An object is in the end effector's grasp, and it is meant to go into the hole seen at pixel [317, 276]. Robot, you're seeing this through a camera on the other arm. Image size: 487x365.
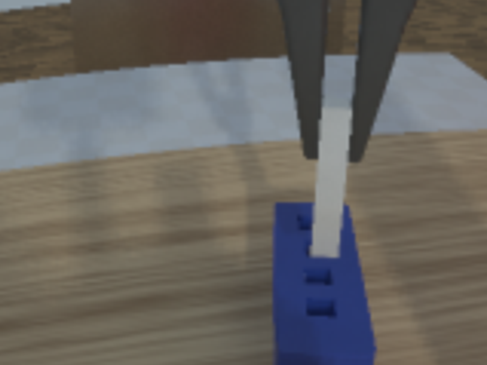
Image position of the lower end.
(324, 250)
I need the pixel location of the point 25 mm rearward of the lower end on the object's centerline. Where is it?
(329, 192)
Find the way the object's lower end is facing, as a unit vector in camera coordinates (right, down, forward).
[-0.04, 0.78, 0.62]
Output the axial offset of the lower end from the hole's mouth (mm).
21.5
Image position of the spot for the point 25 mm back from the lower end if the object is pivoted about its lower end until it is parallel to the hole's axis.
(329, 192)
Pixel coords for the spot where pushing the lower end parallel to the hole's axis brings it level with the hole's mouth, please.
(320, 295)
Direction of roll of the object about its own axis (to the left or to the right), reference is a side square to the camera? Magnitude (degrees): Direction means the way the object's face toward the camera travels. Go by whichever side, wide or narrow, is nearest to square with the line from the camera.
Can't tell exactly from this view: somewhere between 31° left and 19° right. I'd look again from closer, or from another side.
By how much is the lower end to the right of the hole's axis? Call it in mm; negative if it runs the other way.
+1.8
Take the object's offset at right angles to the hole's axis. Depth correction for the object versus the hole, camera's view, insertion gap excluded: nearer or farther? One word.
farther
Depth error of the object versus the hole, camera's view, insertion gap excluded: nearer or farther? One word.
nearer
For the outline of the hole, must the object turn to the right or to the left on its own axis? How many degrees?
Can't tell exactly from this view: somewhere between 19° left and 31° right. I'd look again from closer, or from another side.
